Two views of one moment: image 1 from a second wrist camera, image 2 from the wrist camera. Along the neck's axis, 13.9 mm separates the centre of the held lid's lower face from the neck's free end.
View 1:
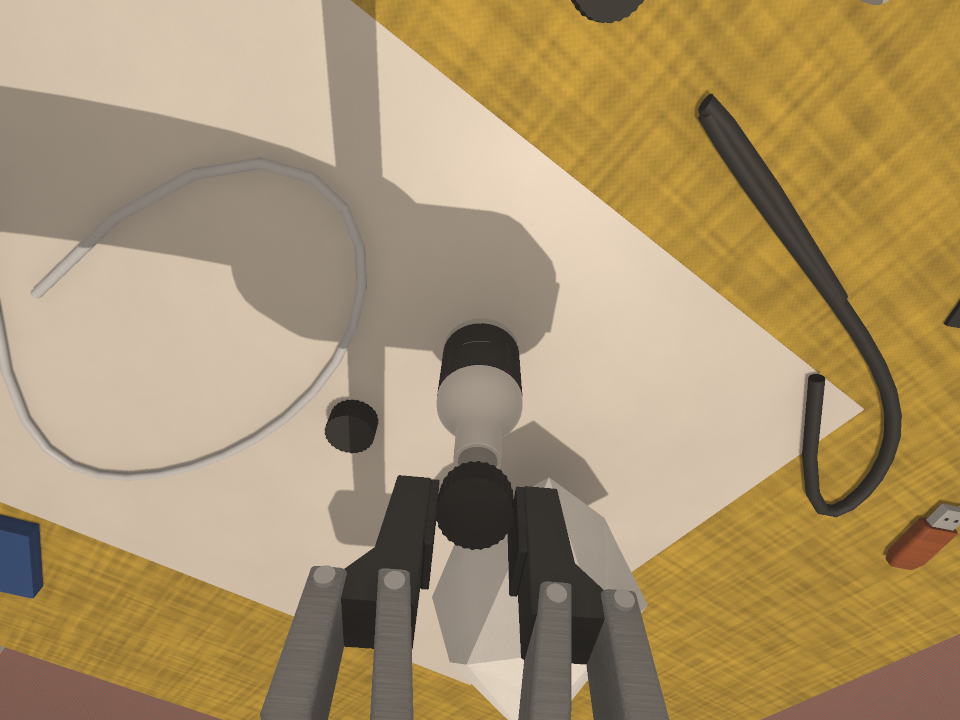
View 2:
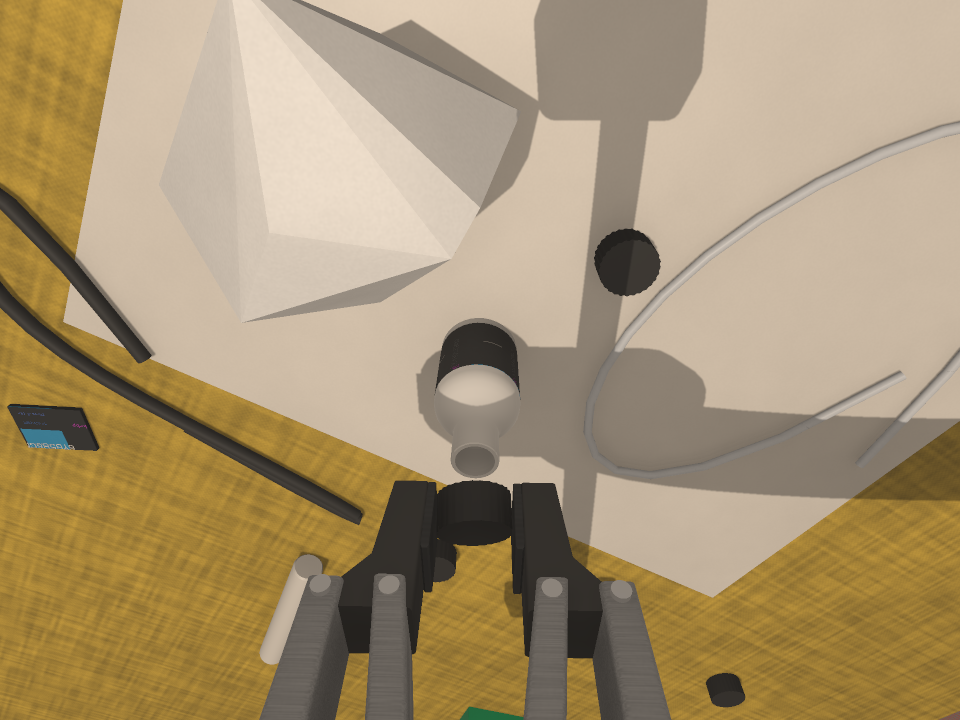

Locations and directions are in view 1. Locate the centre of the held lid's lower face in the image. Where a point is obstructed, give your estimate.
(476, 495)
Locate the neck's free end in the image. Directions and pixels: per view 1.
(477, 461)
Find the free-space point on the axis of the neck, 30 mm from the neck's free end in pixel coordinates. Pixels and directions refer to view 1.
(475, 541)
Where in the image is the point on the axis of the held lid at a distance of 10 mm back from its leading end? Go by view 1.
(474, 512)
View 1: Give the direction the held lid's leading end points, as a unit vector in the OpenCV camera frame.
[0.03, -0.21, 0.98]
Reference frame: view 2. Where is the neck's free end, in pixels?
(474, 461)
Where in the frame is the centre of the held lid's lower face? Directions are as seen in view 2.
(473, 495)
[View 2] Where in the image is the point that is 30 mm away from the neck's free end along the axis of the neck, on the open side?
(471, 541)
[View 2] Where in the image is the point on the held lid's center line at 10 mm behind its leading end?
(474, 529)
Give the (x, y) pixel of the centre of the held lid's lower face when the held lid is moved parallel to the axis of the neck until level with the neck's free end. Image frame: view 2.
(475, 461)
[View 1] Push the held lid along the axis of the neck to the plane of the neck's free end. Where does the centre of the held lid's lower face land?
(477, 461)
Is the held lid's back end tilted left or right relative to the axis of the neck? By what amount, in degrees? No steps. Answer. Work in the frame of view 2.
4° right
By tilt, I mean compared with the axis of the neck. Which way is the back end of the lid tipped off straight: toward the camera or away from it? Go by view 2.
The back end is tipped away from the camera.
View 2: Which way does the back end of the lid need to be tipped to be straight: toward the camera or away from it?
The back end needs to be tipped toward the camera.
